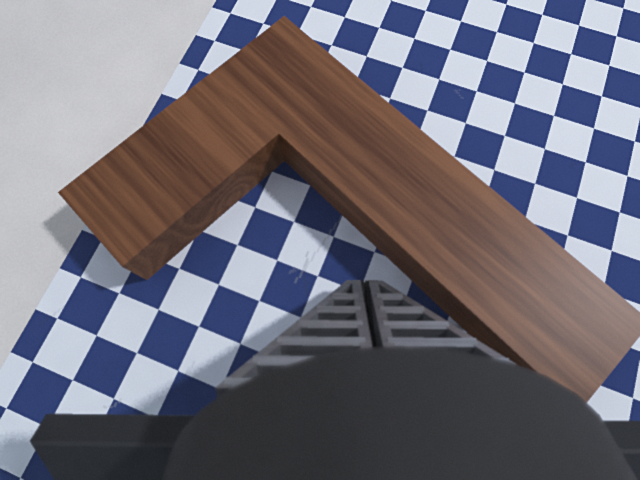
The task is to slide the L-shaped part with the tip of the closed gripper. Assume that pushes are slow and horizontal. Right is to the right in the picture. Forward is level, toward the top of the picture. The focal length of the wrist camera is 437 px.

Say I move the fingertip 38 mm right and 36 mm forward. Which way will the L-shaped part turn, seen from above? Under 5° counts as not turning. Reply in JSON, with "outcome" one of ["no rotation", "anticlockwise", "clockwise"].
{"outcome": "anticlockwise"}

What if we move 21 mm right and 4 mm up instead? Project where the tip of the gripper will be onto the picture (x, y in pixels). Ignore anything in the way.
(444, 286)

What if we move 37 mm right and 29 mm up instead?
(554, 263)
